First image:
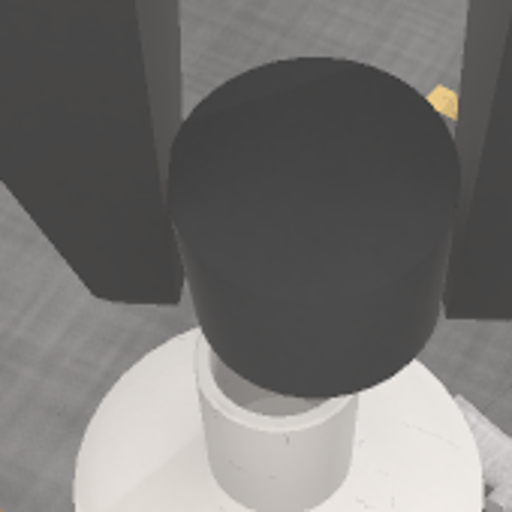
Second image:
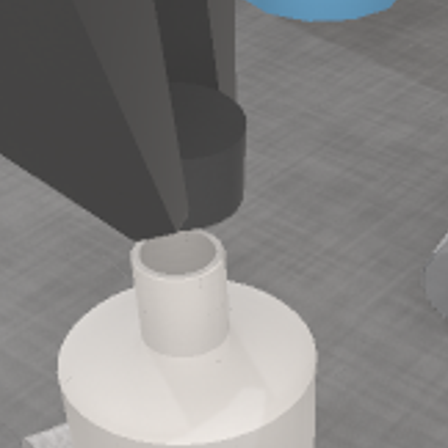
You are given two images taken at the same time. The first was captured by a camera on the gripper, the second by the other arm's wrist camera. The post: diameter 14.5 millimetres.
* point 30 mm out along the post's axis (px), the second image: [159, 59]
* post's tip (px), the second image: [177, 252]
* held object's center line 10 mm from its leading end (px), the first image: [313, 195]
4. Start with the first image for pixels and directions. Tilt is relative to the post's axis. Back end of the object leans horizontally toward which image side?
Left
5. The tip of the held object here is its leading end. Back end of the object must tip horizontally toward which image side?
Right
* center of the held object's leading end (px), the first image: [318, 290]
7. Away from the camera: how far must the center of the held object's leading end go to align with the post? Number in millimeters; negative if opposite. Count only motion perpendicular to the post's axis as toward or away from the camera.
0
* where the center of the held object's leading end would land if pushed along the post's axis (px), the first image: [315, 359]
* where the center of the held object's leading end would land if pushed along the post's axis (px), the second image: [184, 240]
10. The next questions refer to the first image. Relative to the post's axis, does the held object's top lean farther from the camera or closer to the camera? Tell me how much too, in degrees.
5° closer
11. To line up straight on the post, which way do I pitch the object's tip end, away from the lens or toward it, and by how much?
Toward the lens, 5°
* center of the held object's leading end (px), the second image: [179, 191]
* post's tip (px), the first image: [278, 357]
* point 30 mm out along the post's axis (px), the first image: [272, 16]
